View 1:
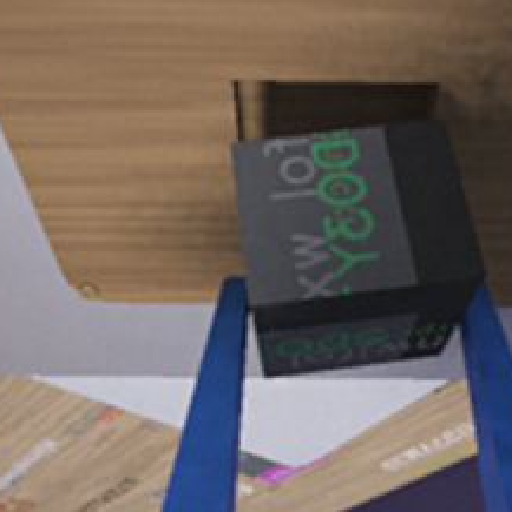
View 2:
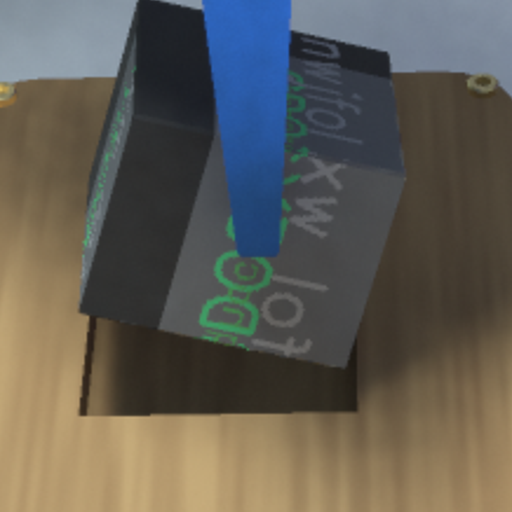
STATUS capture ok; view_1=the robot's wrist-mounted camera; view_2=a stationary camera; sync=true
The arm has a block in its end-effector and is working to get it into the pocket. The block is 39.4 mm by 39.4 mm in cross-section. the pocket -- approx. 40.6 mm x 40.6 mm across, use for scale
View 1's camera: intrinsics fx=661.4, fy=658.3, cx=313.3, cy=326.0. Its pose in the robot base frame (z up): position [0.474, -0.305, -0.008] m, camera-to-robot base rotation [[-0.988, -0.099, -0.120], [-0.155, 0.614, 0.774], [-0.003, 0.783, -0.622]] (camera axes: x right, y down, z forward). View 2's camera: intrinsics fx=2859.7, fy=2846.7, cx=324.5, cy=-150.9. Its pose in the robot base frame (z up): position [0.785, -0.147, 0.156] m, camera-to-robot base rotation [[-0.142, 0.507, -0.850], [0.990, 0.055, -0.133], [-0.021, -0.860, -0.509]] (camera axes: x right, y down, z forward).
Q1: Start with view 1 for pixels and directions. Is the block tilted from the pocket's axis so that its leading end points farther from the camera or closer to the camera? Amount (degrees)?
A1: closer, 17 degrees
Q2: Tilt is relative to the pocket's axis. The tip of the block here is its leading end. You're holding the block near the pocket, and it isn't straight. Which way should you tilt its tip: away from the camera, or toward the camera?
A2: away
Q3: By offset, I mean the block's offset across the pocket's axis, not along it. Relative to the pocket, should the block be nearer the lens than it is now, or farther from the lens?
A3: Farther
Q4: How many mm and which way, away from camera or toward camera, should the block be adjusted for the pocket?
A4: 1.2 mm away from the camera.
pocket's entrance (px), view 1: (332, 165)
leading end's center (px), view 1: (333, 190)
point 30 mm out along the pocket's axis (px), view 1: (335, 264)
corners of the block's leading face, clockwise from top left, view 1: (232, 142), (441, 119), (410, 226), (249, 245)
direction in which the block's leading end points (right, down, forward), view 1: [-0.14, -0.92, 0.37]
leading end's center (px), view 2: (211, 272)
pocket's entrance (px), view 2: (222, 323)
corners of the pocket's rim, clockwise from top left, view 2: (97, 242), (354, 237), (357, 412), (78, 416)
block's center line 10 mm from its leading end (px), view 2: (228, 216)
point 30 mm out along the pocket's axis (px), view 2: (214, 164)
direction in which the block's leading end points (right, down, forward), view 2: [-0.26, 0.90, 0.36]
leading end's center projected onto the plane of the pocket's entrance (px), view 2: (214, 323)
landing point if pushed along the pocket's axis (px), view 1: (332, 160)
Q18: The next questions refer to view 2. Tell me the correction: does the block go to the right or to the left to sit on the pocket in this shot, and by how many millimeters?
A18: To the right, 1.2 millimeters
